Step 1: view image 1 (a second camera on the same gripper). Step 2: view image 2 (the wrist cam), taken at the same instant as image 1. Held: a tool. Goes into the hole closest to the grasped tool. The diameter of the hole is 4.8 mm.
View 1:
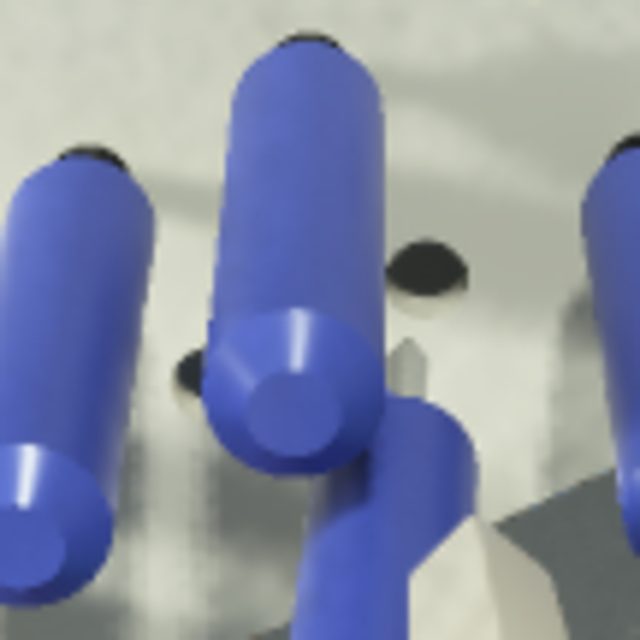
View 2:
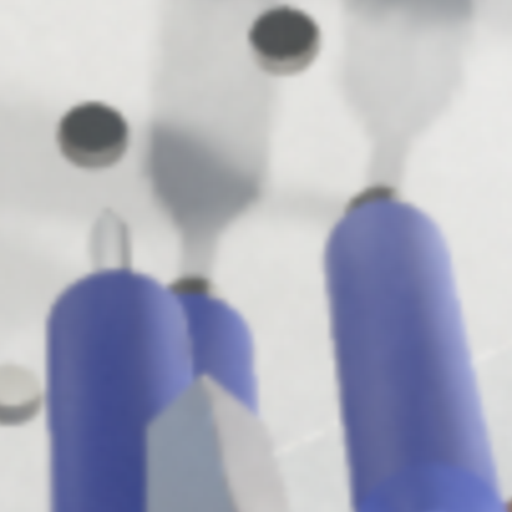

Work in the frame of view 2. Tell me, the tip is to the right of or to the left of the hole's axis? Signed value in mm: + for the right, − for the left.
1.2
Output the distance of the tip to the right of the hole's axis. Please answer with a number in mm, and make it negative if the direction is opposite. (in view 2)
1.2
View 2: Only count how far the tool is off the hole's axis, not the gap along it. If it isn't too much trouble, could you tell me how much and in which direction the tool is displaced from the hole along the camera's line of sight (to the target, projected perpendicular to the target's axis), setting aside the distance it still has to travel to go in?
0.8 mm away from the camera
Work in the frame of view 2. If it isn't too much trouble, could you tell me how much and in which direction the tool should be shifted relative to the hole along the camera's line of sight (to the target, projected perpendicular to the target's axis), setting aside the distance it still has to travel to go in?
0.8 mm toward the camera
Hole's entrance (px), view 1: x=426, y=280
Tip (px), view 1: x=408, y=340
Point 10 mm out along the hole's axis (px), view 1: x=428, y=350
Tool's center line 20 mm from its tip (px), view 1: x=394, y=494
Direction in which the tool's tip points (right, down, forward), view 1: [0.03, -0.43, 0.90]
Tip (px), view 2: x=107, y=210
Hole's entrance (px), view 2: x=93, y=135
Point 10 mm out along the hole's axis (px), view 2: x=90, y=194
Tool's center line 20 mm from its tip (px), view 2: x=117, y=354
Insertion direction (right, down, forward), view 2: [0.00, -0.44, 0.90]
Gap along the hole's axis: 10.5 mm
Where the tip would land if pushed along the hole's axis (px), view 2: x=110, y=148
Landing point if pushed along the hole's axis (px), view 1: x=406, y=266
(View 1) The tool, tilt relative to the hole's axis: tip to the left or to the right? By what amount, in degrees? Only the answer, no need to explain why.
2.5 deg right
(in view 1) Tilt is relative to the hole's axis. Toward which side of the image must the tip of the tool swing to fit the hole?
Left
